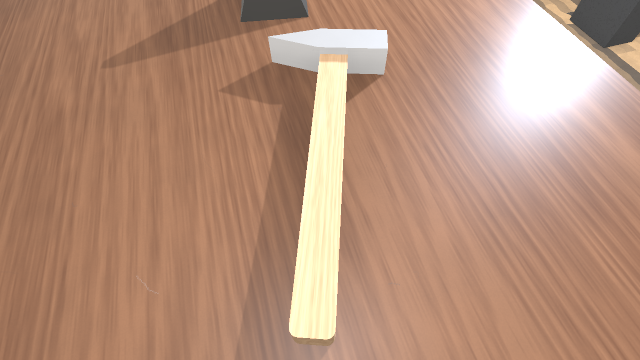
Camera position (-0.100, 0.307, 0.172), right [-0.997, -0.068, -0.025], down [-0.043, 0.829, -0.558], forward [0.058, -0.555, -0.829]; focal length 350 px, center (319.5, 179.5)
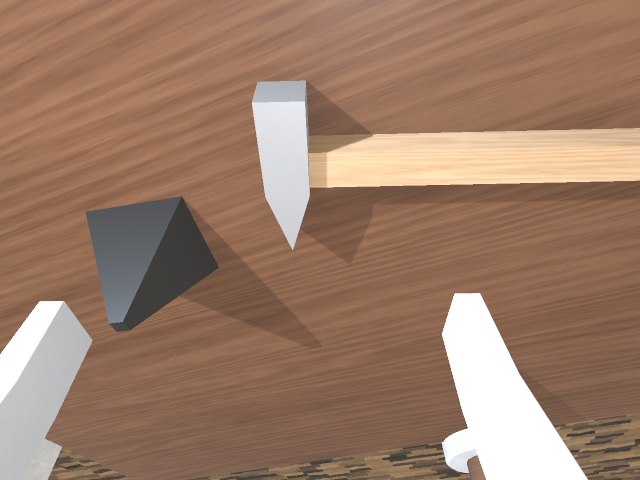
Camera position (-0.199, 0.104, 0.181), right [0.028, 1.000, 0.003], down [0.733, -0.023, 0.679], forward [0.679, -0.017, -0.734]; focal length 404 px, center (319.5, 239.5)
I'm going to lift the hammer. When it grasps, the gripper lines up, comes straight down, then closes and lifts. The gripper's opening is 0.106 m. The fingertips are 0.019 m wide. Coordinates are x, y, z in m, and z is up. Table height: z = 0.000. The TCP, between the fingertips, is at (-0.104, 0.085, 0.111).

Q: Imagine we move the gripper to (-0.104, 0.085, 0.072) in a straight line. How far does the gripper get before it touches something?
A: All the way
